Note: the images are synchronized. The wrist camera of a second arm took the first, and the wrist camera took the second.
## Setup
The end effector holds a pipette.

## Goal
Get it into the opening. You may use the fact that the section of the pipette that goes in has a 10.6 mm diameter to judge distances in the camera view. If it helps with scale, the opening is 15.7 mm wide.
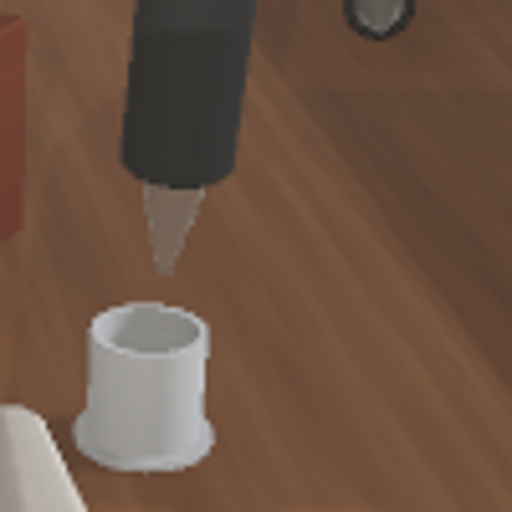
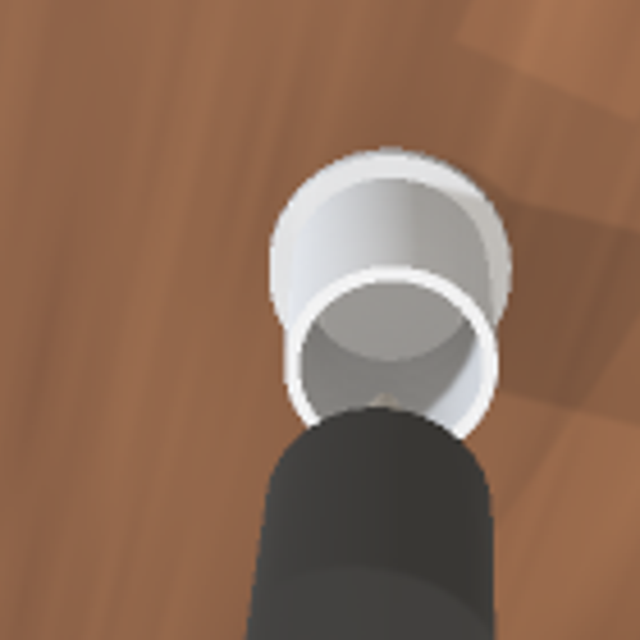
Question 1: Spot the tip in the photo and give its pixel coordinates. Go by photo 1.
(163, 271)
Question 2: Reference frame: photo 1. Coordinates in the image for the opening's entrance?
(149, 330)
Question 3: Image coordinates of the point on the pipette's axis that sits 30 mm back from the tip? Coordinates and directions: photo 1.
(186, 82)
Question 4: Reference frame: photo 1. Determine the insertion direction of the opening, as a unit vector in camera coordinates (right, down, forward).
[0.01, 0.84, 0.55]
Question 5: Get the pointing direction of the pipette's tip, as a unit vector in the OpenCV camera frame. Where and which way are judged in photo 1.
[-0.04, 0.82, 0.57]
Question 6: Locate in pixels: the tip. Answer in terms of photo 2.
(385, 405)
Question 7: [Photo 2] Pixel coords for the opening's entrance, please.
(391, 368)
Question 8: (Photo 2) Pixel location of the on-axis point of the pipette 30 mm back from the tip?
(373, 597)
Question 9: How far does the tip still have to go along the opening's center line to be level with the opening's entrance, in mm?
11 mm
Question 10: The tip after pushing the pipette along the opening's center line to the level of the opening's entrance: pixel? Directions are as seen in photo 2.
(384, 343)
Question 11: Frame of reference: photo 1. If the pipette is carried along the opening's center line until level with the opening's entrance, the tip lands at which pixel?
(159, 335)
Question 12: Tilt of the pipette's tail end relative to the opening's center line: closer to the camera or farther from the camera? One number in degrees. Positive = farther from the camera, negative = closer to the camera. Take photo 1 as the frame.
-1
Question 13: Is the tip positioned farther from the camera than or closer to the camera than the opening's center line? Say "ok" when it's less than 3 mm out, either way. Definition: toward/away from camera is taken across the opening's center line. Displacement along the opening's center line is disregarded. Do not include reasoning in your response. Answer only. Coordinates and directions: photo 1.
ok
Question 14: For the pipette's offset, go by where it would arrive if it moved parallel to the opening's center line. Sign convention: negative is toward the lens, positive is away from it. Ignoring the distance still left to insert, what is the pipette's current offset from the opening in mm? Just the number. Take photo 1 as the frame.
-2
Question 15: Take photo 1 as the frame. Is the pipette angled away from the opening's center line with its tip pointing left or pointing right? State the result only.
Left
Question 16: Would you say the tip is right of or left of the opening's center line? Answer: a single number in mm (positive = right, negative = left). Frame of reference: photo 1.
2
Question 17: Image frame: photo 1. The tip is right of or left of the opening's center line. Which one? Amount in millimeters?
Right, 2 mm
